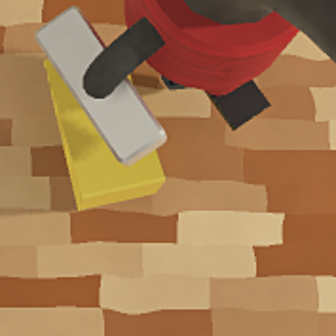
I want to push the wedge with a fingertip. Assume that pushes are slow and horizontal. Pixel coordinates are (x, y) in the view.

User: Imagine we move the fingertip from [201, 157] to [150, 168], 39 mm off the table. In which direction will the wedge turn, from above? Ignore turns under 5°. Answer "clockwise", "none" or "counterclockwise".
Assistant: clockwise
